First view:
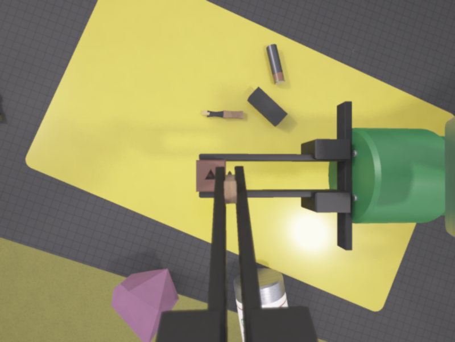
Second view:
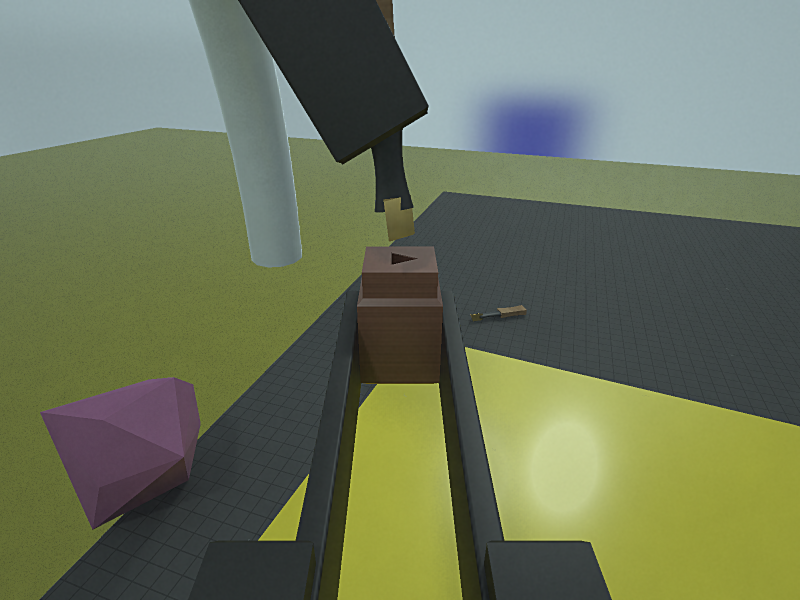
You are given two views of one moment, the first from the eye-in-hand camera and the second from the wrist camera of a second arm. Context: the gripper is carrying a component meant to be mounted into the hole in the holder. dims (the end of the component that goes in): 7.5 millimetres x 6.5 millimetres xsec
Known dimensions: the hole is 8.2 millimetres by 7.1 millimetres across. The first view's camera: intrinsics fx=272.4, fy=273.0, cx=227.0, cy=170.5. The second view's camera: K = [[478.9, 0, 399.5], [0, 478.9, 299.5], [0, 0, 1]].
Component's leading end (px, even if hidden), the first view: (229, 177)
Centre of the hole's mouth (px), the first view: (210, 176)
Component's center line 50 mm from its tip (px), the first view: (230, 190)
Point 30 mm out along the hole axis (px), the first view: (210, 176)
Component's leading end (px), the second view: (397, 236)
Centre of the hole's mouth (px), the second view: (400, 258)
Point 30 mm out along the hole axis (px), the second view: (400, 147)
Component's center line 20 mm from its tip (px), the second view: (387, 152)
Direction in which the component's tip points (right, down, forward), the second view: [0.11, 0.90, 0.41]
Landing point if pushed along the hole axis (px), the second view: (397, 277)
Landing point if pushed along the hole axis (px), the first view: (228, 176)
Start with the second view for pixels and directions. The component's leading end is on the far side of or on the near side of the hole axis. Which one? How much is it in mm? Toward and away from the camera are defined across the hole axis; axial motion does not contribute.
Near side, 12.4 mm
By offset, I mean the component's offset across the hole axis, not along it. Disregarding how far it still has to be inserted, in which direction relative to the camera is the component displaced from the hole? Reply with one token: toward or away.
toward
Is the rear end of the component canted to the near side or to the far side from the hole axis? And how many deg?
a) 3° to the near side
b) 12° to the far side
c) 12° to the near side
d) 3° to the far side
d
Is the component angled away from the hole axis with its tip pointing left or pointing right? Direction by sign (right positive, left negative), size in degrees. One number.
6
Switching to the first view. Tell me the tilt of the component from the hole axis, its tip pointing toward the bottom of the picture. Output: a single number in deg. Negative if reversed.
-6
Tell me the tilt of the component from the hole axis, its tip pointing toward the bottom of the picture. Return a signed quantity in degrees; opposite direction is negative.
-6
